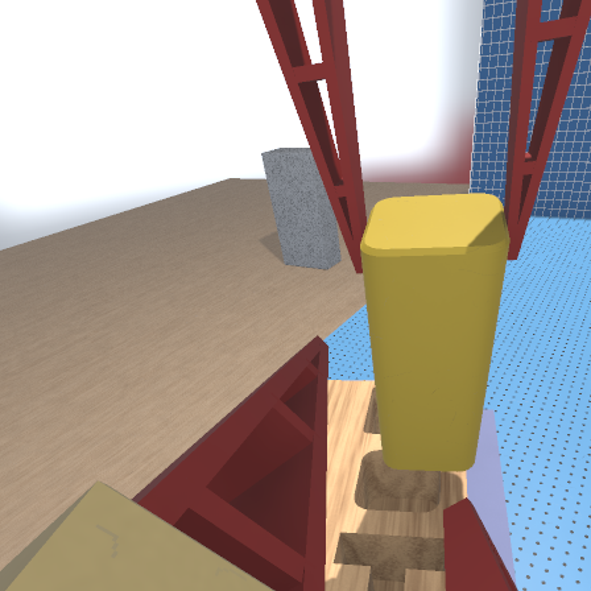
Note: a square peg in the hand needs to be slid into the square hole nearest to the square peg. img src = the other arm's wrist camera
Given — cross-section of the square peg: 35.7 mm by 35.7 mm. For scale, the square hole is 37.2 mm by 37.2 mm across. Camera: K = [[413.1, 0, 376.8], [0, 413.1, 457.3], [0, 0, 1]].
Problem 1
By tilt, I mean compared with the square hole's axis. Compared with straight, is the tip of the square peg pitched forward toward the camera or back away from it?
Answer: The tip is pitched back away from the camera.

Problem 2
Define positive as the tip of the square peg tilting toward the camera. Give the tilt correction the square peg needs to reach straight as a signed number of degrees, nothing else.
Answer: 6

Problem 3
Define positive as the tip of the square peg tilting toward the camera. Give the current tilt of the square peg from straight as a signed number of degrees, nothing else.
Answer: -6

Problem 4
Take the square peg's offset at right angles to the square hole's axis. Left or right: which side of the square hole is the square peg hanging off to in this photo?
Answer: right

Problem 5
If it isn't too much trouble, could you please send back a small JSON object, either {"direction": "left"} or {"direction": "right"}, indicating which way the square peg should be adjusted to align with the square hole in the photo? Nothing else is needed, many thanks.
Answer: {"direction": "left"}
